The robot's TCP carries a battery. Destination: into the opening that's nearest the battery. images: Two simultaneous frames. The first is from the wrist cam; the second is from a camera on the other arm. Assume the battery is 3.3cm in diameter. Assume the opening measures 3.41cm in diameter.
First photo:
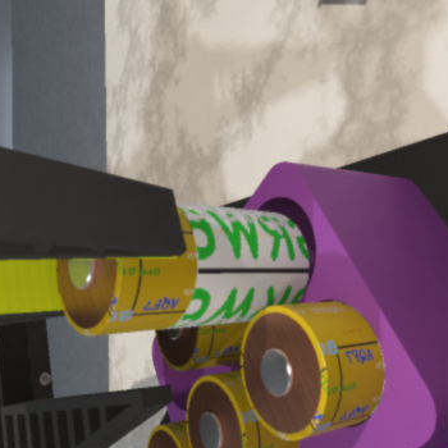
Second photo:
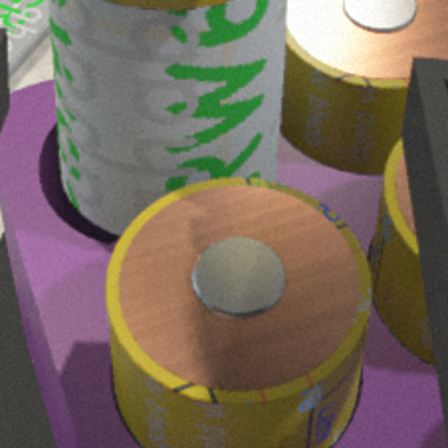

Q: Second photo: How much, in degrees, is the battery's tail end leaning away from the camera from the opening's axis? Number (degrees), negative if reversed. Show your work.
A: If it were straight, the battery would be seen about 40° from end-on
It's seen about 47° from end-on
Its tail end leans 47 - 40 = 7° away from the camera, so its tip points towards the camera
Answer: 7
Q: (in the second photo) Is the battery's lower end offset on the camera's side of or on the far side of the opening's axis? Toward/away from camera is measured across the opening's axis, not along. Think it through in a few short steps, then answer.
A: The second photo: tip at [169, 165], opening at [148, 159]
The first photo: tip at [268, 265], opening at [277, 251]
Let g be the gap along the axis, d the offset away from the second photo's camera, and s the offset to the right in the second photo
s ≈ 3.3 mm
In the second photo it looks -1.2 mm out along the axis: 0.65 g + 0.76 d - 0.01 s = -1.2
In the first photo it looks 2.6 mm out along the axis: 0.76 g - 0.6 d - 0.24 s = 2.6
Solving: g = 1.9 mm, d = -3.2 mm
Answer: Camera's side
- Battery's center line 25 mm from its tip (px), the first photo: [206, 265]
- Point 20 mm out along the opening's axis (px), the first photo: [223, 251]
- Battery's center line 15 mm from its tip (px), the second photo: [169, 89]
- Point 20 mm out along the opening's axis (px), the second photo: [143, 69]
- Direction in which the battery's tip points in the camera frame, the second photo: [-0.05, 0.81, 0.59]
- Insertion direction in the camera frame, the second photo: [-0.03, 0.73, 0.68]
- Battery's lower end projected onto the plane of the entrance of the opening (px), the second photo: [170, 173]
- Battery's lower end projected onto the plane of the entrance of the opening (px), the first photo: [273, 265]
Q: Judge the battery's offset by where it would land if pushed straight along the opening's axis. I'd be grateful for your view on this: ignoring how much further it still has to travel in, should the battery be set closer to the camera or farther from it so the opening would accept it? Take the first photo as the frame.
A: closer
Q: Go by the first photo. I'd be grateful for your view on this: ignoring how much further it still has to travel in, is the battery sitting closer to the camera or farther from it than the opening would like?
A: farther
